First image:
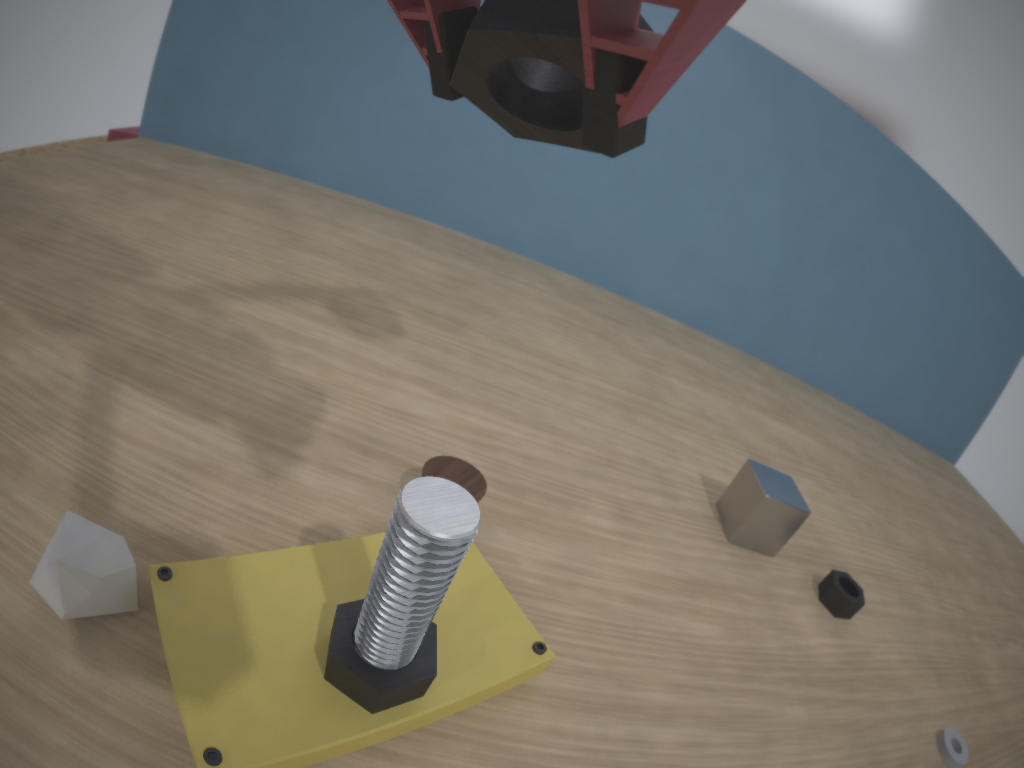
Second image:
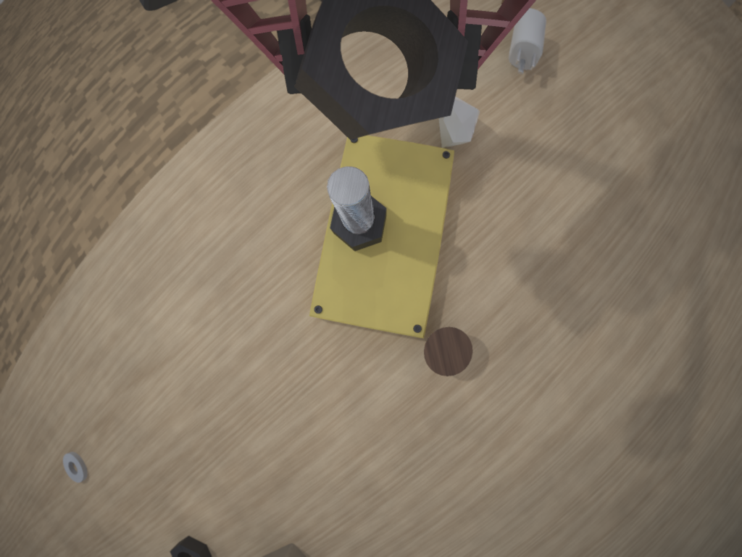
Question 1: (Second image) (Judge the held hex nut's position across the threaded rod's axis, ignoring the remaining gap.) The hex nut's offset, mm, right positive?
13.6 mm
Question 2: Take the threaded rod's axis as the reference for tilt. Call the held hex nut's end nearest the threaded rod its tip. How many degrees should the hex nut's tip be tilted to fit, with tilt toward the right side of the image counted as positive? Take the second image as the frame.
14°
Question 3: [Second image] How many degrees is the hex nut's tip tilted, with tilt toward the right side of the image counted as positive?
-14°
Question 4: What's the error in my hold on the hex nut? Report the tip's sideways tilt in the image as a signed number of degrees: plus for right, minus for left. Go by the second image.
-14°
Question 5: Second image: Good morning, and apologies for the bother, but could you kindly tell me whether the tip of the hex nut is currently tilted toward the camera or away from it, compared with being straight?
Away
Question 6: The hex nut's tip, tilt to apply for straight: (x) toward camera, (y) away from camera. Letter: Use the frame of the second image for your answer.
x
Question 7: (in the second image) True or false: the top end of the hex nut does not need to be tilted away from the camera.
False
